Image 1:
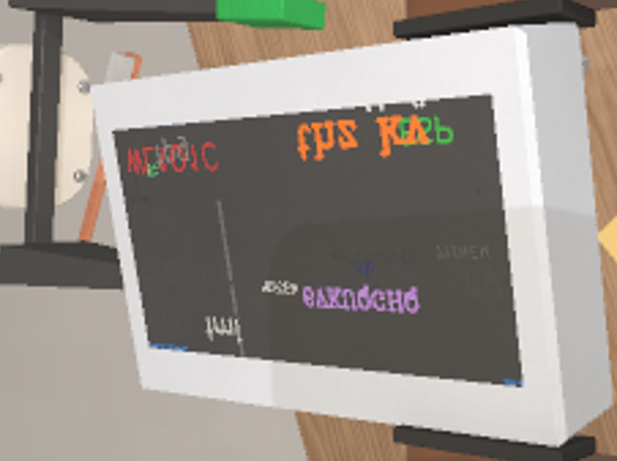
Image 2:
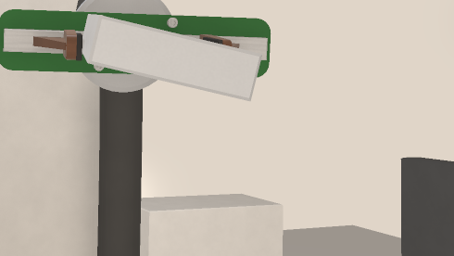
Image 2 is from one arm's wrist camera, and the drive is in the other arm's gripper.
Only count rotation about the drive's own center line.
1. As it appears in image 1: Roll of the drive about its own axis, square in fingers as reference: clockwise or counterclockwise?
counterclockwise
